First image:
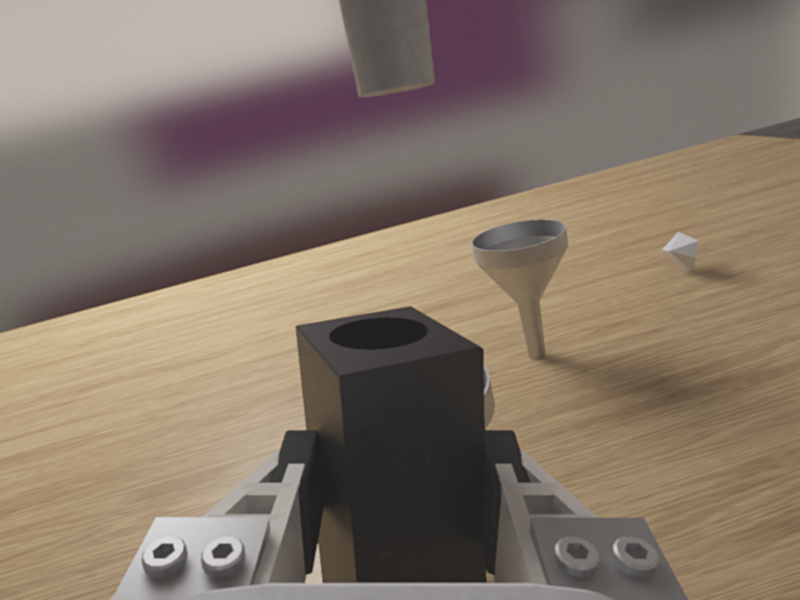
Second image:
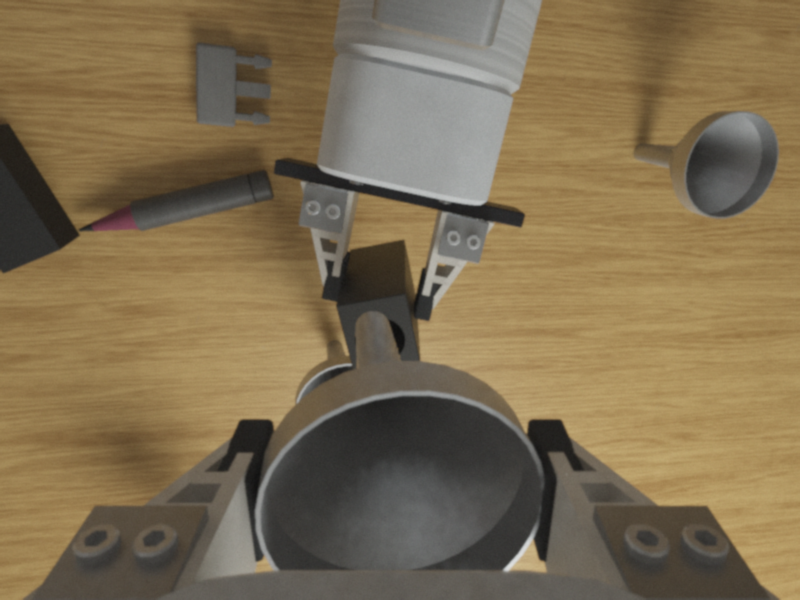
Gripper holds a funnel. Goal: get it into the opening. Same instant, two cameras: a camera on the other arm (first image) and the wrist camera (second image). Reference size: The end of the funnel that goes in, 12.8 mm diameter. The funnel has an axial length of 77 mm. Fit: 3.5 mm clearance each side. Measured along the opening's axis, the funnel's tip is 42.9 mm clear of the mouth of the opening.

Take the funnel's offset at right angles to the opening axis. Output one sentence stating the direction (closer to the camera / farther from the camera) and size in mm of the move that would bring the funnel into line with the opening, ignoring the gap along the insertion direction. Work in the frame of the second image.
Move it 27.0 mm farther from the camera.

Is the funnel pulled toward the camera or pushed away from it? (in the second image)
pulled

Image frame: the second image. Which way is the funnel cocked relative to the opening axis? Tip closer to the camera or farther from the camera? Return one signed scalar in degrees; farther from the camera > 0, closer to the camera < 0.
0.7

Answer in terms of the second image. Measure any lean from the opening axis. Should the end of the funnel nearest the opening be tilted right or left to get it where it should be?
right

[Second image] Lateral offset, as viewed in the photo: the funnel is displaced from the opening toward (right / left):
Left

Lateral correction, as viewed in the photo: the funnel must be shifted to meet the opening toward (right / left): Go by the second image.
Right

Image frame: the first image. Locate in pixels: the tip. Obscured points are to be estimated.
x=396, y=90

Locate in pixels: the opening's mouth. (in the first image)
x=378, y=332

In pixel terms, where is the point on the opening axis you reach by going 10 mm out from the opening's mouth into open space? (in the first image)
x=375, y=283

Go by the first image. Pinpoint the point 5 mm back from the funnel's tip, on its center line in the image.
x=390, y=50

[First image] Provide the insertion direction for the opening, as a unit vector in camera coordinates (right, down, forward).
[0.05, 0.96, 0.27]

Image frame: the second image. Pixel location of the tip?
x=372, y=326

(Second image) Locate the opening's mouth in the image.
x=380, y=340

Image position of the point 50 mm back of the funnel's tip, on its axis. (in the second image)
x=389, y=424

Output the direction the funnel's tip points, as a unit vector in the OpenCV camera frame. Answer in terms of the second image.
[-0.12, -0.39, 0.91]

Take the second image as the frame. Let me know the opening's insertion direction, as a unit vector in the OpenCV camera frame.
[0.00, -0.40, 0.92]

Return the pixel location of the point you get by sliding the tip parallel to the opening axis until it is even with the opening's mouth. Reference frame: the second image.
x=377, y=275

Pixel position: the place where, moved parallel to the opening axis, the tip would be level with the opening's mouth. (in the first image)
x=411, y=385

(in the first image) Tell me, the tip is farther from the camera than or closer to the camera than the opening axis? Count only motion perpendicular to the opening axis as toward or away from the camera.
Closer

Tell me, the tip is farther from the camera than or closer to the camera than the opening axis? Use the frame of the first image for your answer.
Closer
